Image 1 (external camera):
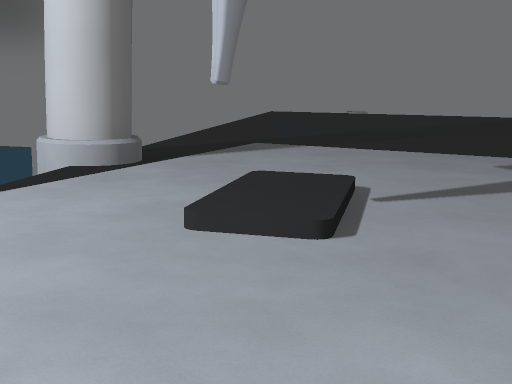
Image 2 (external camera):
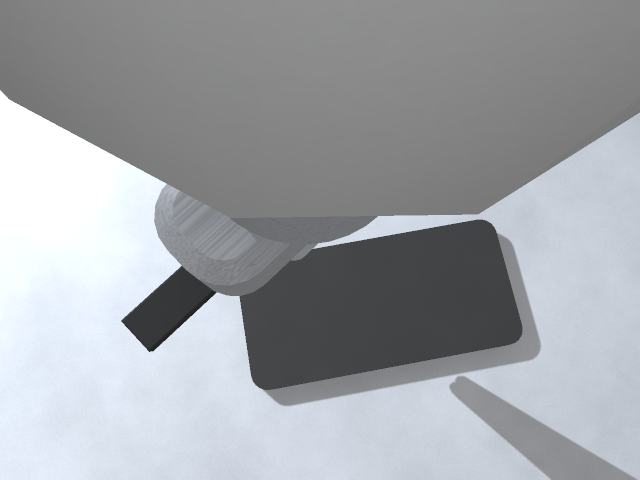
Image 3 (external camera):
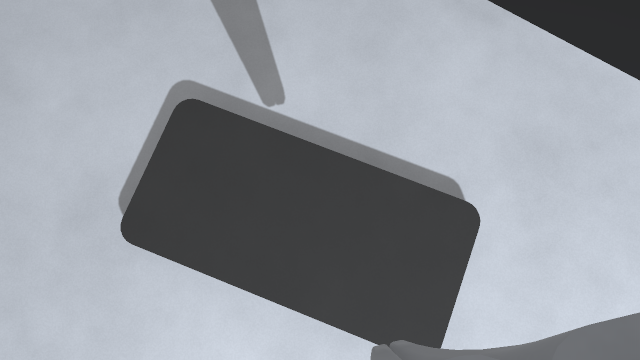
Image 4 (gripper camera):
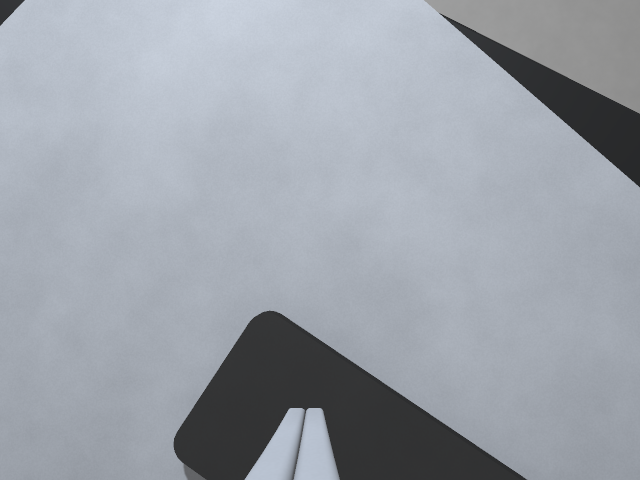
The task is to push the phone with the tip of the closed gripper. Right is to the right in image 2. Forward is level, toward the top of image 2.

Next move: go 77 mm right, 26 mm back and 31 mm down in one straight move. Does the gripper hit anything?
No
